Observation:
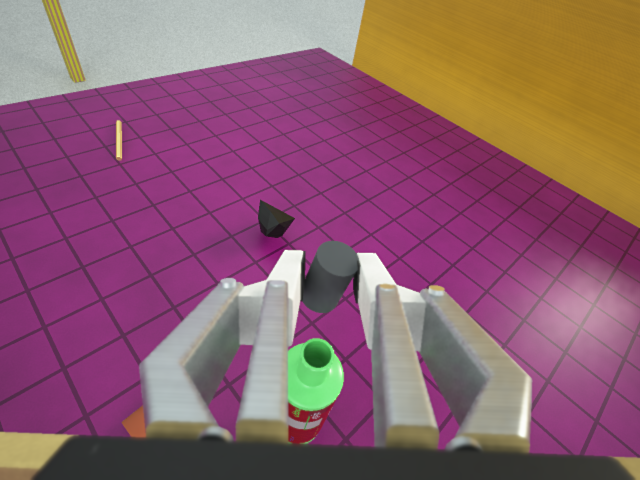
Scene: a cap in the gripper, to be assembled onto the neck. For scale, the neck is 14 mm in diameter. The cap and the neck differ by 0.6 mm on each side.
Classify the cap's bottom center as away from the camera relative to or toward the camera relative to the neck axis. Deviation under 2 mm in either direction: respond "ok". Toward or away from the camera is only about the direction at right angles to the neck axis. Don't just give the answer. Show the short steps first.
Bottom at (319, 295), neck at (317, 354)
Gap along the axis ≈ 1.3 mm
Pushed straight on, it lands at (318, 297)
Its miss has a component of 54.3 px away from the camera
Scale that way ≈ 2.06 px/mm
Offset = 54.3 / 2.06 = 26.4 mm
So: Away

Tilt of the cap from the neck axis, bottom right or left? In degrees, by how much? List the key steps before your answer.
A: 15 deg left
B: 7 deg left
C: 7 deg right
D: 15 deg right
Bottom at (319, 295)
20 mm back along its center line: (332, 270)
If it were straight, that would be at (326, 269)
The difference has a component of 6.2 px right
At about 2.42 px/mm, that's 6.2 / 2.42 = 2.6 mm
Its upper end leans asin(2.6 / 20) = 7° that way, so its bottom points left
So: B

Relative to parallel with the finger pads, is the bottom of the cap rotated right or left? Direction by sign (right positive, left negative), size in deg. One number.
-15

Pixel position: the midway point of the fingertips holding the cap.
(329, 269)

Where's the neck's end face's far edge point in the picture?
(321, 338)

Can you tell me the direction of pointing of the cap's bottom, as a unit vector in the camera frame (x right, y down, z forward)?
[-0.27, 0.65, 0.71]

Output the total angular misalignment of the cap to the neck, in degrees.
7 deg
